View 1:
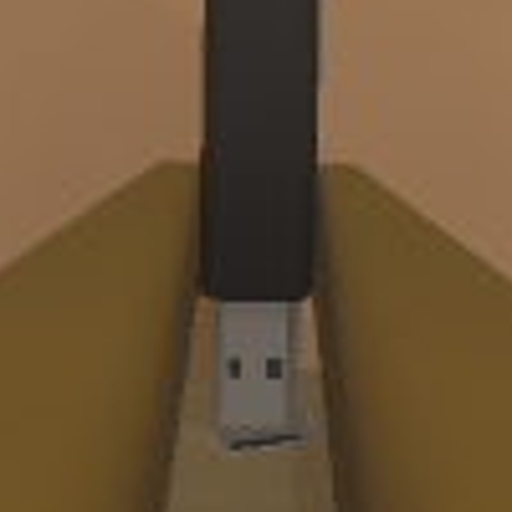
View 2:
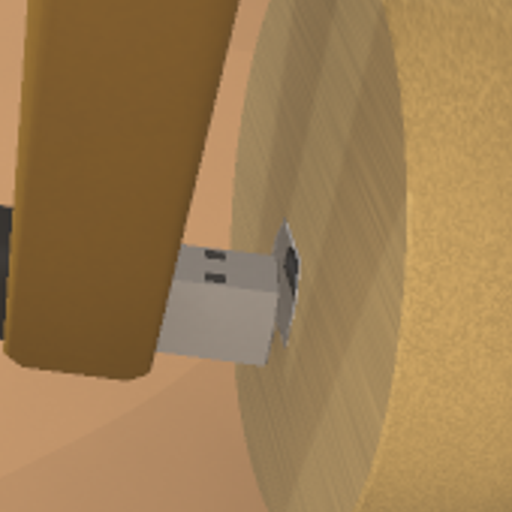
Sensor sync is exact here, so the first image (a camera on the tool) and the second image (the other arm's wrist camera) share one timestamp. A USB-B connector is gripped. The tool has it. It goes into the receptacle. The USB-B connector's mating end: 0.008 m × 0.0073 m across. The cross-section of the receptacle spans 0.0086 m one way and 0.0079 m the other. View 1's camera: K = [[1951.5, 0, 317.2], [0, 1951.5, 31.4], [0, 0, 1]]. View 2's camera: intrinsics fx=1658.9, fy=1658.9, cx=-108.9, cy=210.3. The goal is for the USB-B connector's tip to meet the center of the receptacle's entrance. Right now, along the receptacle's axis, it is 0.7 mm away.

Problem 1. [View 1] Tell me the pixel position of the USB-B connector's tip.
(252, 417)
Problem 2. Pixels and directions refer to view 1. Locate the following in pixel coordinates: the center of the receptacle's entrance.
(263, 433)
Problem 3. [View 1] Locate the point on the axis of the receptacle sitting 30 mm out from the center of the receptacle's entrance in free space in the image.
(219, 106)
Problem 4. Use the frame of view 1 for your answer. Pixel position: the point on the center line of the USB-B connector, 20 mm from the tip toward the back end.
(257, 202)
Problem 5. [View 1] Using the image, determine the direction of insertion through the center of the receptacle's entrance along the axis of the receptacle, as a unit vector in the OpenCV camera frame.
[0.13, 0.99, 0.11]
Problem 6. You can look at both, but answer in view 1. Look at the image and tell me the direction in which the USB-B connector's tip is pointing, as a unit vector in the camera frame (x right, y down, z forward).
[-0.03, 0.99, 0.10]
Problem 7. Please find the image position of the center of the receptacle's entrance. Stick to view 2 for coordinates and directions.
(283, 278)
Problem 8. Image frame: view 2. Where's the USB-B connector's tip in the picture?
(272, 307)
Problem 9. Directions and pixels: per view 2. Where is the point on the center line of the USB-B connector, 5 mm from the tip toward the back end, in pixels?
(216, 299)
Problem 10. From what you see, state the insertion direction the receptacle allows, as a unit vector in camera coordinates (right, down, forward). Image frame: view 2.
[1.00, 0.04, 0.03]
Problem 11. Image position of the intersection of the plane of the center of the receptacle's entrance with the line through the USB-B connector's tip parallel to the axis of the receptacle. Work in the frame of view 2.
(280, 307)
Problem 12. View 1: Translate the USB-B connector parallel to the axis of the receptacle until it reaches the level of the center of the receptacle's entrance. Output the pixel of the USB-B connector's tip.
(253, 425)
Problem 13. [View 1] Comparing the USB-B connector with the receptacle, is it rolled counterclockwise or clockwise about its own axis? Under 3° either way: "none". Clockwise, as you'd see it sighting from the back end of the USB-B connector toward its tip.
none
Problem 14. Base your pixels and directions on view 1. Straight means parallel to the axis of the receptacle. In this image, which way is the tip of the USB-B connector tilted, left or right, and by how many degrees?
Left, 8.9 degrees
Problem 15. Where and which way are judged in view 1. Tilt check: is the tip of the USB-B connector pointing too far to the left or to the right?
left
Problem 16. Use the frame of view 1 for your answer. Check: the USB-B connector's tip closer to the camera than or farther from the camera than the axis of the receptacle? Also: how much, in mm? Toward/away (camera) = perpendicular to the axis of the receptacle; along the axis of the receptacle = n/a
3 mm farther
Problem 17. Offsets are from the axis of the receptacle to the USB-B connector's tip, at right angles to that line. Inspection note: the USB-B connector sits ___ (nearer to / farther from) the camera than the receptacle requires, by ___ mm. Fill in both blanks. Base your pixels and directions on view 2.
Farther from, 1 mm
